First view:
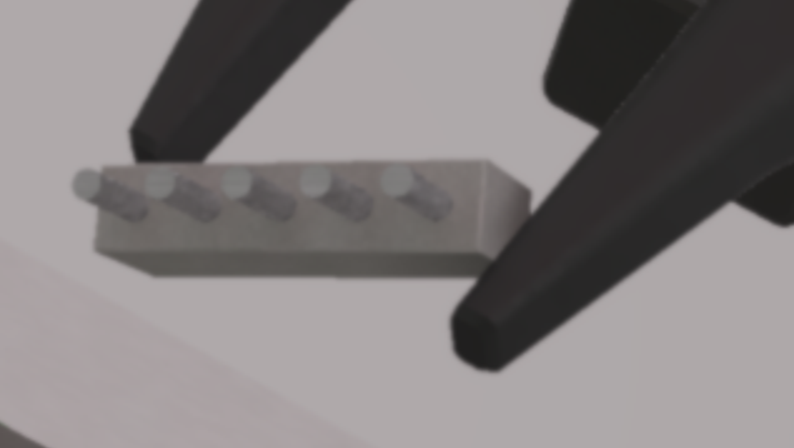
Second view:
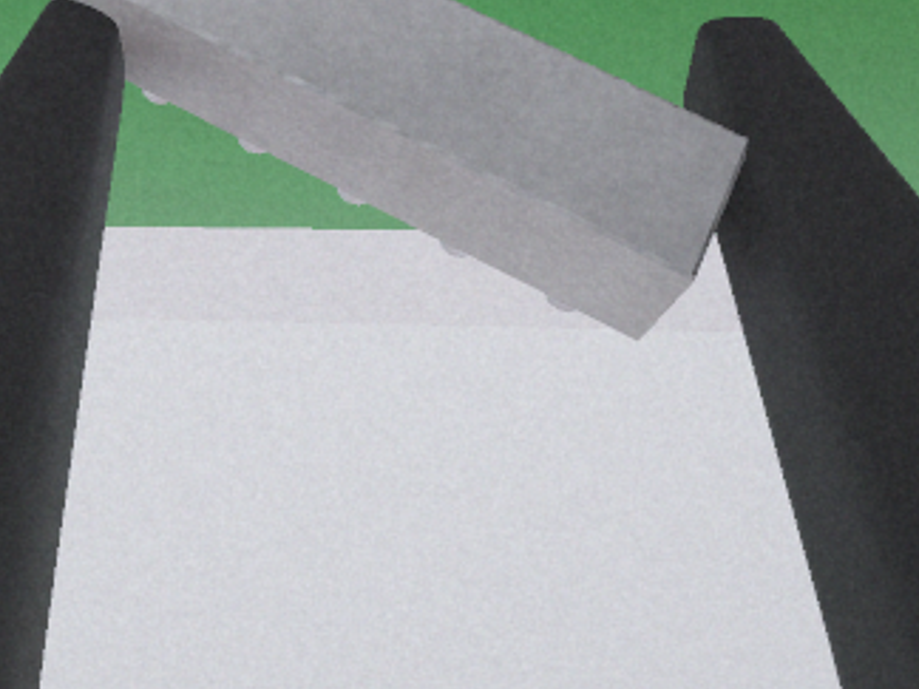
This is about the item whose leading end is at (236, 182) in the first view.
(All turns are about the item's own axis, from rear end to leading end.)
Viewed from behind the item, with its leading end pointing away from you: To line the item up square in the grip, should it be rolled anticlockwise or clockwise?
anticlockwise
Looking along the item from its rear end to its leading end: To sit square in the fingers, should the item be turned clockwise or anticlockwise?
anticlockwise
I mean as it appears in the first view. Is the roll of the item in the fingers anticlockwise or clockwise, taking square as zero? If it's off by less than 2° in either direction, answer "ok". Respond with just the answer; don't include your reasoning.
anticlockwise
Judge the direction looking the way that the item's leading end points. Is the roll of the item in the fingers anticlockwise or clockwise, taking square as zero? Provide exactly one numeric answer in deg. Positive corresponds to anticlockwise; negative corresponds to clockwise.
-26
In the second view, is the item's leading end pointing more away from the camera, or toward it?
away
